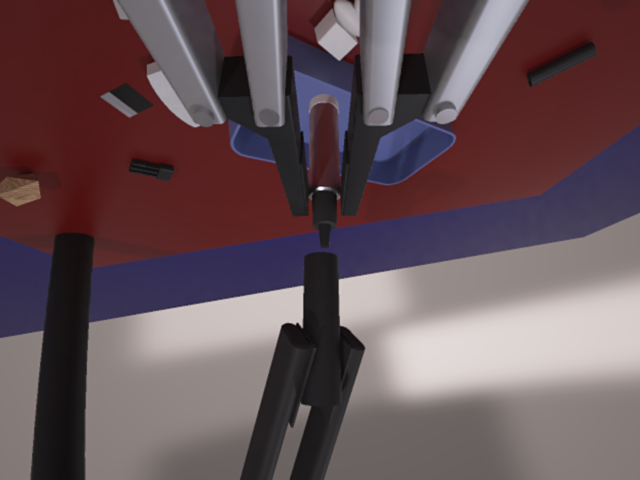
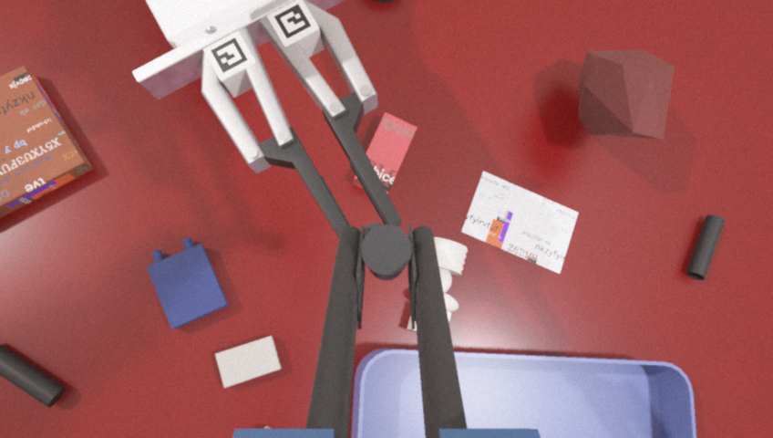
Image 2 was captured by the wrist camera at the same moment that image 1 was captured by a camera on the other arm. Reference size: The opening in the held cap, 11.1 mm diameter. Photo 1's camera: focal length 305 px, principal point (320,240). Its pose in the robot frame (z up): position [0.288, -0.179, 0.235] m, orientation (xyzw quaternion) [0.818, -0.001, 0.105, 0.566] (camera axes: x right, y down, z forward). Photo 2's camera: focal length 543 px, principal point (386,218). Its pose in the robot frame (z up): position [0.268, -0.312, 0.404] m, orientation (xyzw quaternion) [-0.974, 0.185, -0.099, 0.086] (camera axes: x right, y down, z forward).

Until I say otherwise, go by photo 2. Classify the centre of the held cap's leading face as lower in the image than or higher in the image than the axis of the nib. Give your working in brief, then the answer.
Leading end at (386,261), nib at (373,231)
Gap along the axis ≈ 0.2 mm
Pushed straight on, it lands at (386,261)
Its miss has a component of 30.2 px down in the image
Scale that way ≈ 2.58 px/mm
Offset = 30.2 / 2.58 = 11.7 mm
So: lower
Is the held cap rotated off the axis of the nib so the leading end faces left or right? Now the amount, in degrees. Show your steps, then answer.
Leading end at (386,261)
50 mm back along its center line: (386,250)
If it were straight, that would be at (386,250)
The difference has a component of 0.0 px right
At about 3.4 px/mm, that's 0.0 / 3.4 = 0.0 mm
Its back end leans asin(0.0 / 50) = 0° that way
So: 0 degrees
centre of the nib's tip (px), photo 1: (324,246)
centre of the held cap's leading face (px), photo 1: (321,257)
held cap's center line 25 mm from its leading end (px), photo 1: (321,318)
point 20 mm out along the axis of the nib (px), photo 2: (372,224)
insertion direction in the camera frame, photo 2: [0.00, 0.14, 0.99]
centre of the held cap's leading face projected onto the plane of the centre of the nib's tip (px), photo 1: (321,257)
